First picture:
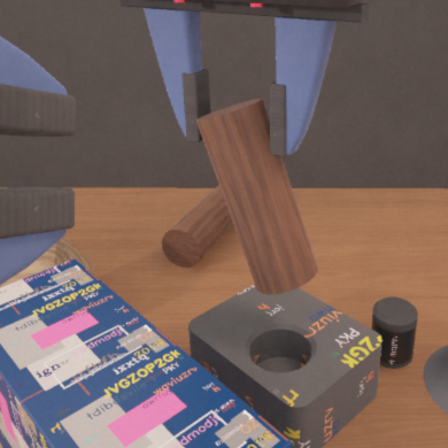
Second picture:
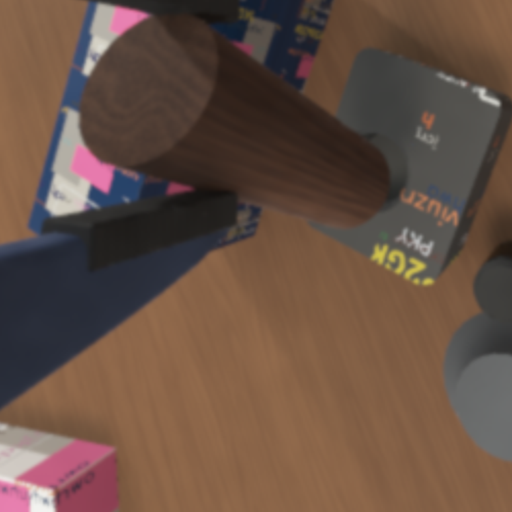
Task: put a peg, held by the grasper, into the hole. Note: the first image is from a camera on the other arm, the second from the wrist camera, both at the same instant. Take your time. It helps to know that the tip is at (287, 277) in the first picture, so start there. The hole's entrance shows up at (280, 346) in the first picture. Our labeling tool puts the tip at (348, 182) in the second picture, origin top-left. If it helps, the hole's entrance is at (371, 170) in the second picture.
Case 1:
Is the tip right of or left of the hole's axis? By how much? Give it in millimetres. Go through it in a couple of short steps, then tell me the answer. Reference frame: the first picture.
Tip at (287, 277), hole at (280, 346)
Gap along the axis ≈ 34.4 mm
Pushed straight in, it lands at (286, 335)
Its miss has a component of 6.2 px right
Scale that way ≈ 2.04 px/mm
Offset = 6.2 / 2.04 = 3.0 mm
Final answer: Right, 3.0 mm
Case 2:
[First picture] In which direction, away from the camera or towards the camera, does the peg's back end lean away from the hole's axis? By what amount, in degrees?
Away, 10°
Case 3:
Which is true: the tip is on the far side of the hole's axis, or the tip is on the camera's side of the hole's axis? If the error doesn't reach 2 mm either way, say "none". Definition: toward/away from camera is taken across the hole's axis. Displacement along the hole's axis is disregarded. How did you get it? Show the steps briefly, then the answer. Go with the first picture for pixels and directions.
The first picture: tip at (287, 277), hole at (280, 346)
The second picture: tip at (348, 182), hole at (371, 170)
Let g be the gap along the axis, d the offset away from the first picture's camera, and s the offset to the right in the first picture
s ≈ 3.0 mm
In the first picture it looks 31.1 mm out along the axis: 0.76 g + 0.65 d = 31.1
In the second picture it looks 8.3 mm out along the axis: 0.45 g - 0.88 d - 0.13 s = 8.3
Solving: g = 34.3 mm, d = 7.7 mm
Final answer: Far side
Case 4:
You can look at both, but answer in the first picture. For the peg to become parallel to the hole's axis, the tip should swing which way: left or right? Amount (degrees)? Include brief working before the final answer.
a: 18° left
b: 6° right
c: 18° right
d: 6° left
Tip at (287, 277)
50 mm back along its center line: (253, 179)
If it were straight, that would be at (287, 181)
The difference has a component of 34.5 px left
At about 2.25 px/mm, that's 34.5 / 2.25 = 15.3 mm
Its back end leans asin(15.3 / 50) = 18° that way, so its tip points right
Final answer: a
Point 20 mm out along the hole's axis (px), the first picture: (280, 312)
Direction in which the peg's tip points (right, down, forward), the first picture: [0.30, 0.93, 0.23]
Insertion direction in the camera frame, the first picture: [-0.01, 0.92, 0.39]
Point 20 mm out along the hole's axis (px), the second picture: (347, 177)
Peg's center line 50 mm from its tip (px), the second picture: (258, 139)
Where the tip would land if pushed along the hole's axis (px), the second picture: (389, 170)
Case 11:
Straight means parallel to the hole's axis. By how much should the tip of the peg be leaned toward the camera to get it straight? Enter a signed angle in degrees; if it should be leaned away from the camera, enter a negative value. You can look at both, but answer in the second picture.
7°
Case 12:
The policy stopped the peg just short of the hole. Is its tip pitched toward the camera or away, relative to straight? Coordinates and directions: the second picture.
Its tip is pitched away from the camera.
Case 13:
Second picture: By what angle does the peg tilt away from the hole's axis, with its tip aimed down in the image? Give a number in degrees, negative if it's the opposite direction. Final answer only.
19
